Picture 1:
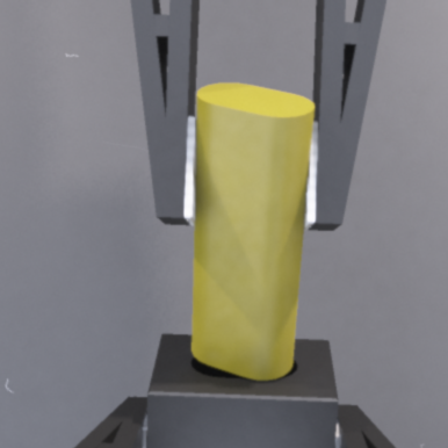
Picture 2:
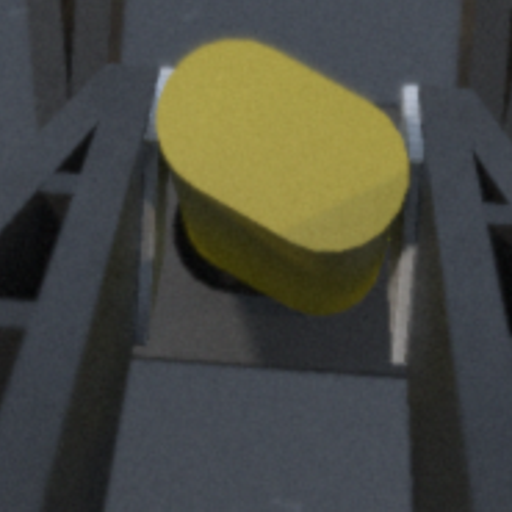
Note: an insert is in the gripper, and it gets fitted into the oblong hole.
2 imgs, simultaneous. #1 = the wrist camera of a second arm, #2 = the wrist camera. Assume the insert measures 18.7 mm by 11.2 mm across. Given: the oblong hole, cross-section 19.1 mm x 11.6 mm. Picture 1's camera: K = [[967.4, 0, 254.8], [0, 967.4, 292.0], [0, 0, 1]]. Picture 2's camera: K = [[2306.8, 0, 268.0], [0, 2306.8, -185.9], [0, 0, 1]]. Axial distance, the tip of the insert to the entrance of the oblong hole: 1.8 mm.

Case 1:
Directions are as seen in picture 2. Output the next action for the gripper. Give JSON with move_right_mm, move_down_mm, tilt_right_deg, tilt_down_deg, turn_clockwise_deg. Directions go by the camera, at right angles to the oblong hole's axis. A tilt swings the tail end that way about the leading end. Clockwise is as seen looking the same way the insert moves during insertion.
{"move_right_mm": -0.5, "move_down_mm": 0.2, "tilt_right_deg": 0, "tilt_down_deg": 9, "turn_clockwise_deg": -26}
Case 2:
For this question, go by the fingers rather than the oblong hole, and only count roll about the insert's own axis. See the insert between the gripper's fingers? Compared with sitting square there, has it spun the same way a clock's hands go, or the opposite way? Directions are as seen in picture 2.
It has spun the same way as a clock's hands, by 25.6°.
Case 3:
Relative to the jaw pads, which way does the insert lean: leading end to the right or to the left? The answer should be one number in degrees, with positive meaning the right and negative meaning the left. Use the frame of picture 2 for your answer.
0.7
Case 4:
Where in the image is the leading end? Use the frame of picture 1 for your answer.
[241, 355]
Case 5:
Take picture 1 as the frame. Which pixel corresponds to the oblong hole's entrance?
[244, 364]
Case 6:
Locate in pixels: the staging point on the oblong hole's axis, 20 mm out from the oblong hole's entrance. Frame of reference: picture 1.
[248, 258]
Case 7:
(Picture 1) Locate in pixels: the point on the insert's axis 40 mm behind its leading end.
[252, 142]
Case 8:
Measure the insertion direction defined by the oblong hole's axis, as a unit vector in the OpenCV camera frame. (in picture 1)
[-0.04, 0.93, 0.37]
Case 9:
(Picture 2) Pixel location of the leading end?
[283, 230]
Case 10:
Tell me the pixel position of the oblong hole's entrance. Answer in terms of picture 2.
[277, 231]
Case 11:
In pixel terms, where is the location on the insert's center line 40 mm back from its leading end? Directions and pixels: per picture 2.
[282, 159]
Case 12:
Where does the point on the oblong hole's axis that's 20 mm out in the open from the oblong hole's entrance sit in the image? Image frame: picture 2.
[276, 238]
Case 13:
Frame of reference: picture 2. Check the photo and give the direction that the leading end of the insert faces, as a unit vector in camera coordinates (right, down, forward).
[0.01, 0.30, 0.95]
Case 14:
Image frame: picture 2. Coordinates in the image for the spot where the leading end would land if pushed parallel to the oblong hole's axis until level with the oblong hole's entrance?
[283, 230]
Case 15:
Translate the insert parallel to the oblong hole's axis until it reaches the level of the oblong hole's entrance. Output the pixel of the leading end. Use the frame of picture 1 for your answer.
[241, 364]
